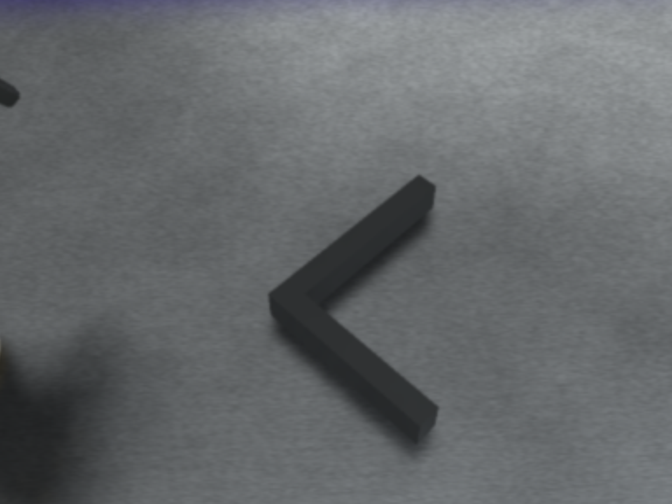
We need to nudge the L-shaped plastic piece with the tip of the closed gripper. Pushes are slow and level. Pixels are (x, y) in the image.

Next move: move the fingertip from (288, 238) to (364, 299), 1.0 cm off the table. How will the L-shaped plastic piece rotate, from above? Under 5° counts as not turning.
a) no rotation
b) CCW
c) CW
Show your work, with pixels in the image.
In the image, it goes mostly right.
The center of mass is at (357, 294).
The push's line passes through the center of mass.
Pushing right, through the center of mass, slides it with almost no turn.
Answer: a
